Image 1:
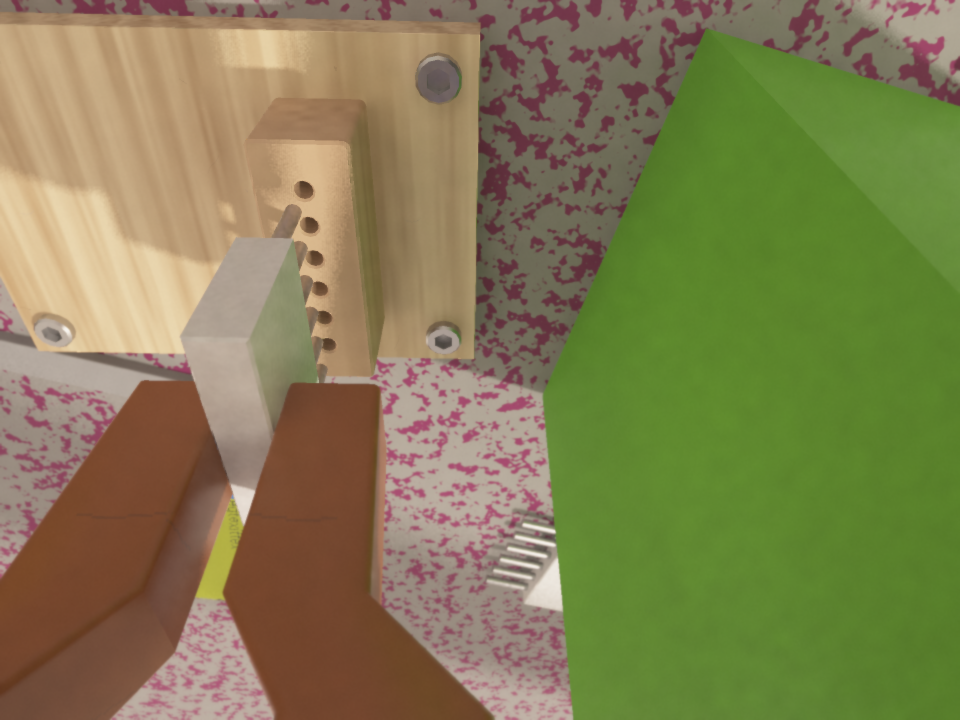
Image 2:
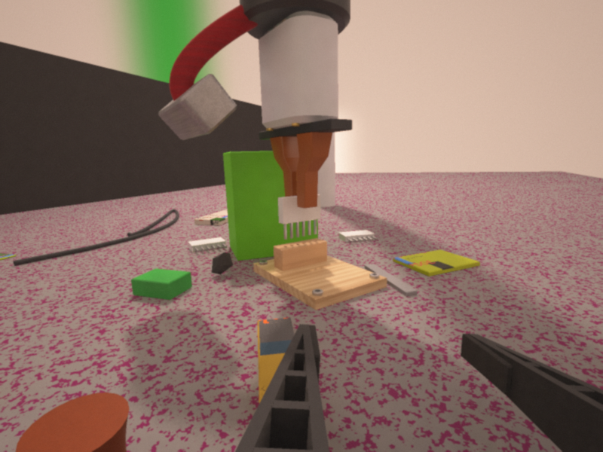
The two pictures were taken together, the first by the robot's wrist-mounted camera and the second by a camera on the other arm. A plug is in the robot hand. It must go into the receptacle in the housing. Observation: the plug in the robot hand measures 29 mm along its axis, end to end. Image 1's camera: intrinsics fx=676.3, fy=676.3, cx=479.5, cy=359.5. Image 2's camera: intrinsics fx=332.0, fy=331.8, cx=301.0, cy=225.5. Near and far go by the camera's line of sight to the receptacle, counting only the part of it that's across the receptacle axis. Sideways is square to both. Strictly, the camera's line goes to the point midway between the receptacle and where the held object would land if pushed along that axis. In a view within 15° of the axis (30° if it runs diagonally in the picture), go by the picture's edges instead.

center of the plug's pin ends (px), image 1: (308, 297)
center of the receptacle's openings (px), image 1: (316, 274)
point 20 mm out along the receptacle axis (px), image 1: (283, 367)
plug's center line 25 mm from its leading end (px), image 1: (260, 431)
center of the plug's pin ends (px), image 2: (300, 236)
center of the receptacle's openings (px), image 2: (300, 243)
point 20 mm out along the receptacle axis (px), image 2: (299, 216)
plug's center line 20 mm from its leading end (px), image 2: (300, 208)
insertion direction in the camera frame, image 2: [0.03, 0.98, 0.20]
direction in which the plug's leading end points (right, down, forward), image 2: [0.02, 0.98, 0.20]
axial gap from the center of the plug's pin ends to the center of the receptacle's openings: 5.3 mm
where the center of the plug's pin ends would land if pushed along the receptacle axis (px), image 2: (300, 243)
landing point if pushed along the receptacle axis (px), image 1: (316, 275)
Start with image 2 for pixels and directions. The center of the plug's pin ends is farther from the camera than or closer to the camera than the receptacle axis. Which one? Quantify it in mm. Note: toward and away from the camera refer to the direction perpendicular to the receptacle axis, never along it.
0.0 mm
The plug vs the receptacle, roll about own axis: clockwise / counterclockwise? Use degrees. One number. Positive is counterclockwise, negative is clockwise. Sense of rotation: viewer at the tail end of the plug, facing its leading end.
0
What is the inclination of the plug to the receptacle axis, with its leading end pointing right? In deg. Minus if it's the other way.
0
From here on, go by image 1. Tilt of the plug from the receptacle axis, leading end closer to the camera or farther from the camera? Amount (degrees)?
0°
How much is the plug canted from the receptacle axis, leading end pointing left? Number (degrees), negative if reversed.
0
